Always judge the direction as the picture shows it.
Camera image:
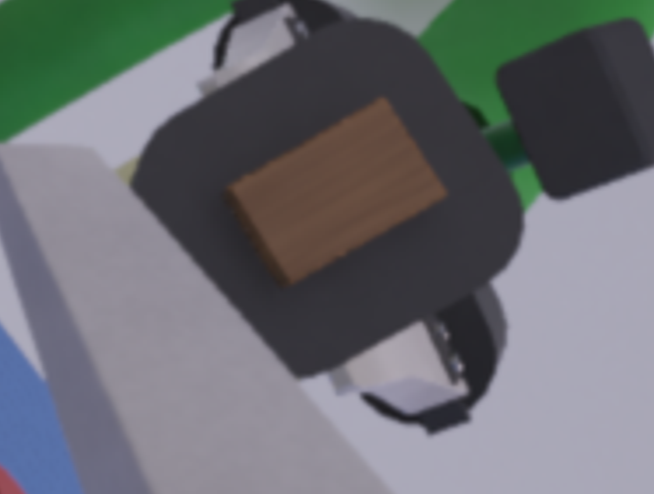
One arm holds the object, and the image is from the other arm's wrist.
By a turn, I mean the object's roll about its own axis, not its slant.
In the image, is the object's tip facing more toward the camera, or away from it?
toward

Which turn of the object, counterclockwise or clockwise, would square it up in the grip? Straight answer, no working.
clockwise

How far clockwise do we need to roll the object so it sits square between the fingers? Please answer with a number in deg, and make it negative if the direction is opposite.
+7
